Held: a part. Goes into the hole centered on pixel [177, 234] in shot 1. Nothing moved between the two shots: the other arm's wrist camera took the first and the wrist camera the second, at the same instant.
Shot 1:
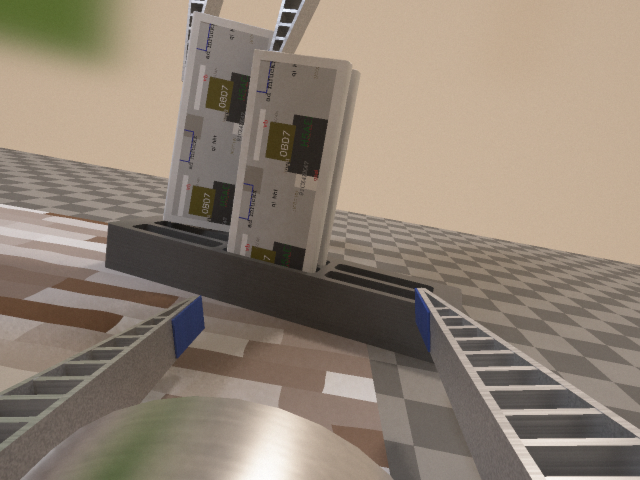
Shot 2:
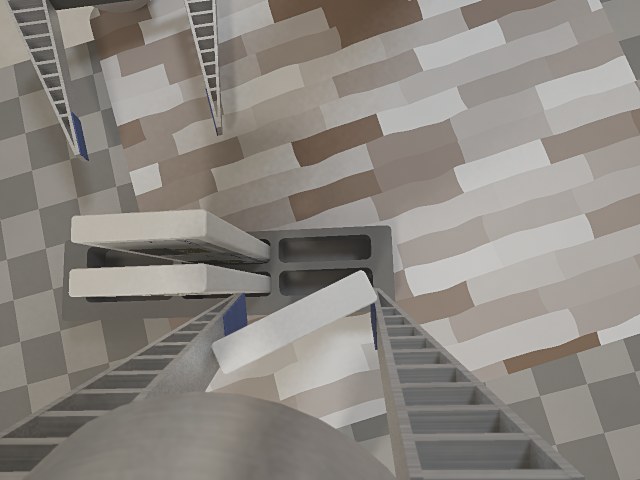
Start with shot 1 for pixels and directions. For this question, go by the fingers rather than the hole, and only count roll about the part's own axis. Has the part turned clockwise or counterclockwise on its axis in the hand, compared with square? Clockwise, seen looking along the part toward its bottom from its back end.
counterclockwise
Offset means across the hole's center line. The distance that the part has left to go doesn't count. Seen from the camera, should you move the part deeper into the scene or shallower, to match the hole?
Shallower
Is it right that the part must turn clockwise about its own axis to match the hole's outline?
yes
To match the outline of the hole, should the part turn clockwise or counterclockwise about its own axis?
clockwise
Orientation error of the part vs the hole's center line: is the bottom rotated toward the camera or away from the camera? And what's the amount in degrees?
1° toward
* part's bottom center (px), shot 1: (203, 226)
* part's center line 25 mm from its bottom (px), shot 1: (209, 191)
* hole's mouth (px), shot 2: (324, 248)
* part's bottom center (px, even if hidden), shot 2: (328, 299)
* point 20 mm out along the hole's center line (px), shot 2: (322, 245)
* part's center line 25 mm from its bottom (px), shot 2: (324, 302)
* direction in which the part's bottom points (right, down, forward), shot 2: [0.10, 0.08, 0.99]
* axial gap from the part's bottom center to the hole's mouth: 1.2 mm
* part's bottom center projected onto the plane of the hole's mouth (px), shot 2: (328, 299)
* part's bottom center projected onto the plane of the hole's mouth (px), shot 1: (203, 228)
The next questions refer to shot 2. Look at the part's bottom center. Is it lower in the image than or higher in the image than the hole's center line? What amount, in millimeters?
31.7 mm lower
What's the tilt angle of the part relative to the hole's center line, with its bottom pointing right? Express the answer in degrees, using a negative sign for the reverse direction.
1
